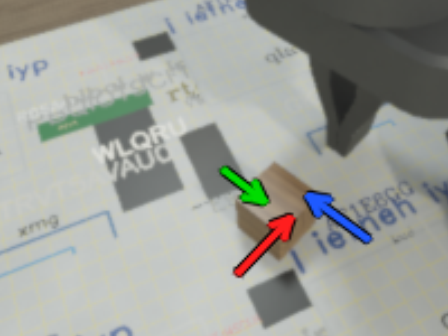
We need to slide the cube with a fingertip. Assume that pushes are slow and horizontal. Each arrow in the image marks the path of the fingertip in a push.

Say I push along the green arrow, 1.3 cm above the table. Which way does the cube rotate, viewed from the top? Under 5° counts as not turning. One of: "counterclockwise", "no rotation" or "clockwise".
no rotation
